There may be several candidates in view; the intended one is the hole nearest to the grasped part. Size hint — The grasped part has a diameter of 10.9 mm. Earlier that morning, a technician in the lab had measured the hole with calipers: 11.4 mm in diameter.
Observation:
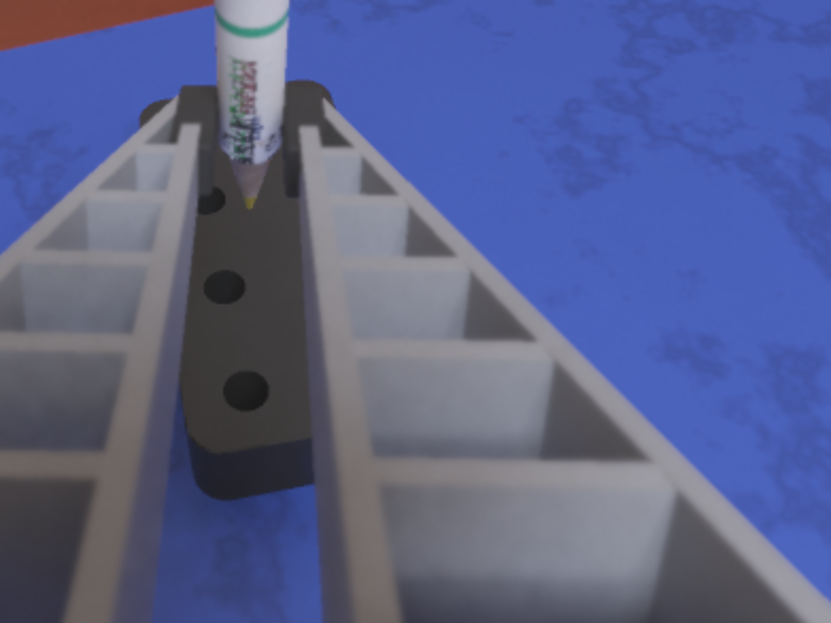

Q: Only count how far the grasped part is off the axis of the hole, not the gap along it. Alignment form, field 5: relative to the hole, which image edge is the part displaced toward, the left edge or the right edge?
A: Right edge

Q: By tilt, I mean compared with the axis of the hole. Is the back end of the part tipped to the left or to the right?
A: right

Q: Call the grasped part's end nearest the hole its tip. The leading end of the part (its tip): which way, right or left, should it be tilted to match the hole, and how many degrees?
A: Right, 2°

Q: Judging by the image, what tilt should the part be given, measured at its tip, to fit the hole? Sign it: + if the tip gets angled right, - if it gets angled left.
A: 2°

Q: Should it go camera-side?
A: No.

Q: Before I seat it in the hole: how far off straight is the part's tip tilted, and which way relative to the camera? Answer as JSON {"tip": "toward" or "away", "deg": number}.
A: {"tip": "away", "deg": 10}

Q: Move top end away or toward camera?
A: away
